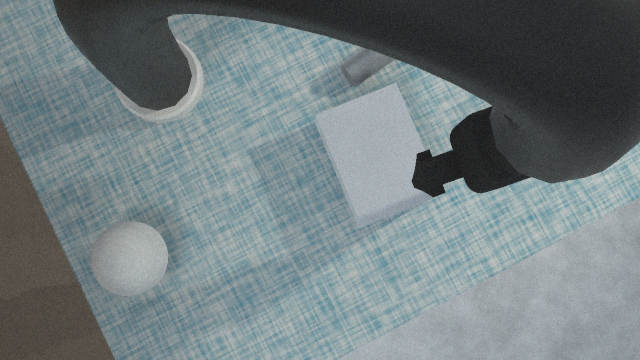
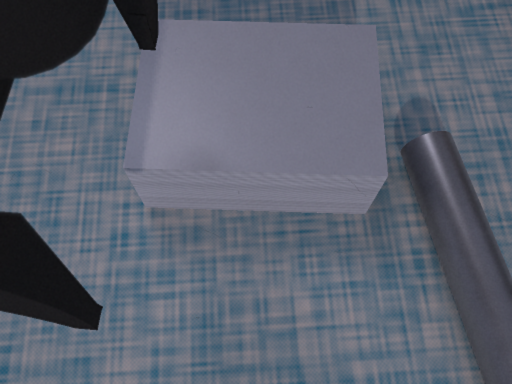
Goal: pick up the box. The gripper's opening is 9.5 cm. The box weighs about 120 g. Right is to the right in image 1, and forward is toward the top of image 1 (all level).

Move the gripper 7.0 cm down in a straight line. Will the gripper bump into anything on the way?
Yes
